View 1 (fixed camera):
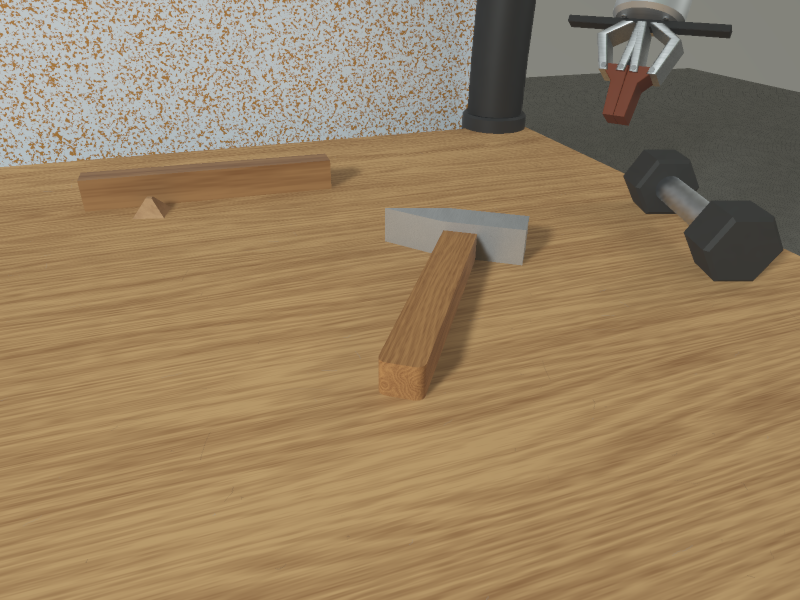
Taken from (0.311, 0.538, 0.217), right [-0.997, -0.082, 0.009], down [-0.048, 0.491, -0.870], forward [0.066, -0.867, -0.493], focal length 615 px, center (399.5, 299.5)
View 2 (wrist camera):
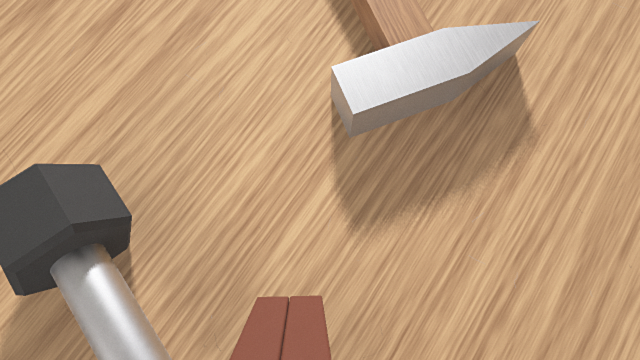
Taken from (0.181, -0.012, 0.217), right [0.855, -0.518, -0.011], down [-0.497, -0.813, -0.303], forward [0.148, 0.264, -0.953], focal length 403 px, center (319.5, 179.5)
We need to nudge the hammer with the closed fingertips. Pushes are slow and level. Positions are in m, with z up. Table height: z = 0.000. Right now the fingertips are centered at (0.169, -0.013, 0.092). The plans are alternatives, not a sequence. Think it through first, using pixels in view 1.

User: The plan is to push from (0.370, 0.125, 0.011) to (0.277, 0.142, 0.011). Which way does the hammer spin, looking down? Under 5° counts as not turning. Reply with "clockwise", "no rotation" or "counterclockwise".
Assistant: Center of mass: (465, 239)
Path: (364, 264) to (489, 280)
Looking along the push, its line passes 0.059 m right of the center of mass.
Pushing on the right turns it counterclockwise.
Answer: counterclockwise

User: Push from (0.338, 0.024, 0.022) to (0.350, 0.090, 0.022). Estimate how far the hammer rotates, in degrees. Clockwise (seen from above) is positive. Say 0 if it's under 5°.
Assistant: Center of mass: (465, 239)
Path: (415, 204) to (395, 233)
Looking along the push, its line passes 0.052 m right of the center of mass.
Pushing on the right turns it counterclockwise.
Answer: -34

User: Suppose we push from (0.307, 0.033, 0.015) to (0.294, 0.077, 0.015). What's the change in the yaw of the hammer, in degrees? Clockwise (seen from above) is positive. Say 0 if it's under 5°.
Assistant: Center of mass: (465, 239)
Path: (450, 217) to (465, 238)
Looking along the push, its line passes 0.001 m left of the center of mass.
That leaves almost no lever to turn it.
Answer: 0

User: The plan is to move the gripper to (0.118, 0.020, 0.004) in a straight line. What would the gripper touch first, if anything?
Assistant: Path of the gripper's tip: (615, 119) to (664, 231)
Height above the table: 0.092 m to 0.004 m
After 0.085 m, a finger hits the dumbbell at (673, 197).
Answer: The dumbbell
